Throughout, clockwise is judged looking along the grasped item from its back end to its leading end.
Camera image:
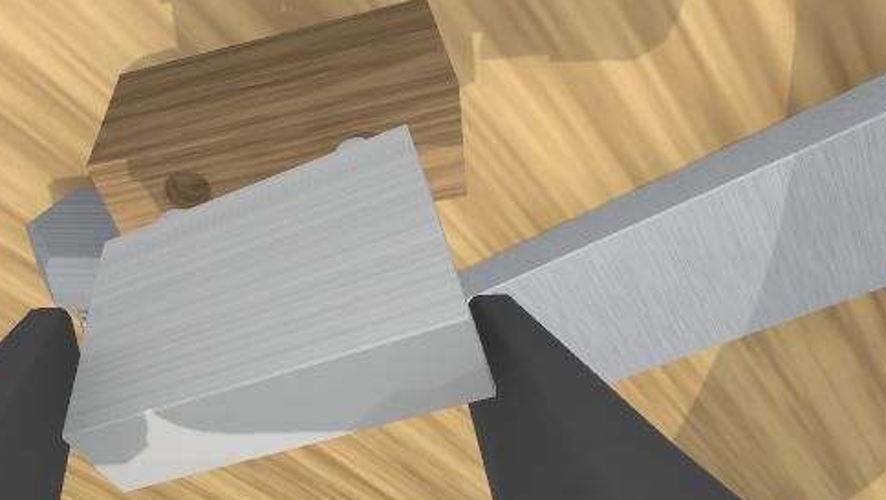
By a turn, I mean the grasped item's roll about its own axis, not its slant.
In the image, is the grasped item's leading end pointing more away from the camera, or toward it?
away
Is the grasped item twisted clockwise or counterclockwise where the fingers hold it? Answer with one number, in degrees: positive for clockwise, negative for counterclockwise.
-22.8
